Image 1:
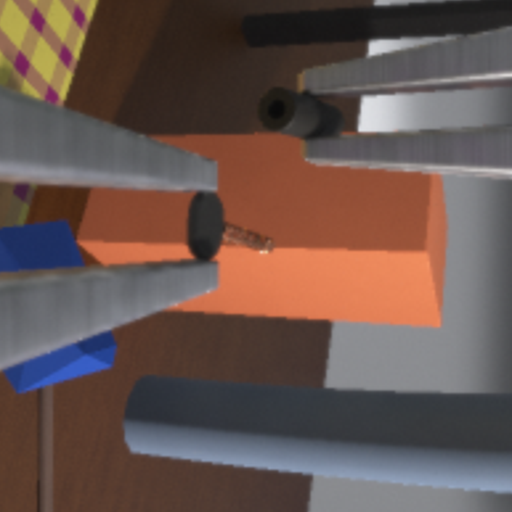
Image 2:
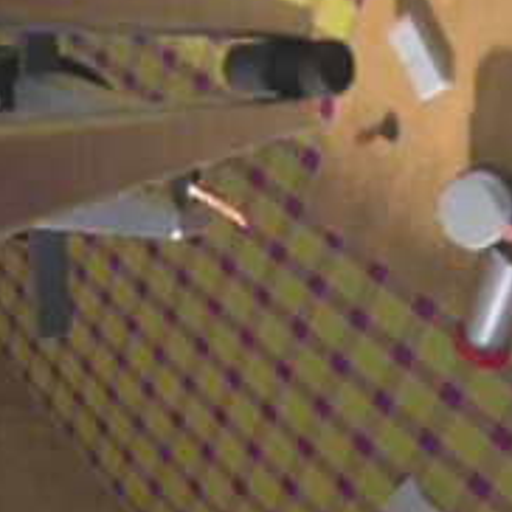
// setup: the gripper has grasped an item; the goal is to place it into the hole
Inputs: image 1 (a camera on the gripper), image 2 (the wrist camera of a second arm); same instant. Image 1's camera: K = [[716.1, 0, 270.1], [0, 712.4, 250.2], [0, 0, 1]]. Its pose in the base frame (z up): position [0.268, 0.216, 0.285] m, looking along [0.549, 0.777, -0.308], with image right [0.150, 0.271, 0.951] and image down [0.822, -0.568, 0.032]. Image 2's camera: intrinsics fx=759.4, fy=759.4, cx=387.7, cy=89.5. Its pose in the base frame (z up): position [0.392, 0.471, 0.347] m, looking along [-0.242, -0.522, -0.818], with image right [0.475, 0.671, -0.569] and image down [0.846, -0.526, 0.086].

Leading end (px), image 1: (268, 245)
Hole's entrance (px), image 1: (276, 109)
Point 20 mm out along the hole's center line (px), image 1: (233, 96)
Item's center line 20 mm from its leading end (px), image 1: (224, 231)
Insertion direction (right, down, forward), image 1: [0.47, -0.04, 0.88]
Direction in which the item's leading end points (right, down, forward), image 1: [0.47, 0.15, 0.87]
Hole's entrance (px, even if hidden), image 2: (243, 67)
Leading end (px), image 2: (249, 218)
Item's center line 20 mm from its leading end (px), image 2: (201, 191)
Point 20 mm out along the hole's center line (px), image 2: (193, 67)
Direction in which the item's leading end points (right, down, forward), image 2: [0.70, 0.21, -0.69]
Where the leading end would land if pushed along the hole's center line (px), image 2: (254, 220)
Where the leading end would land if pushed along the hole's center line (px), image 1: (272, 245)
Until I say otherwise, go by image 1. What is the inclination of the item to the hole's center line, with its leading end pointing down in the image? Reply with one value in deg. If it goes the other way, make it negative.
10.6
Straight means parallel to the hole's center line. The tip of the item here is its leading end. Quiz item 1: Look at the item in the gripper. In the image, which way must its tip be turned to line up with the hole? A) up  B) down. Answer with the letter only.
A
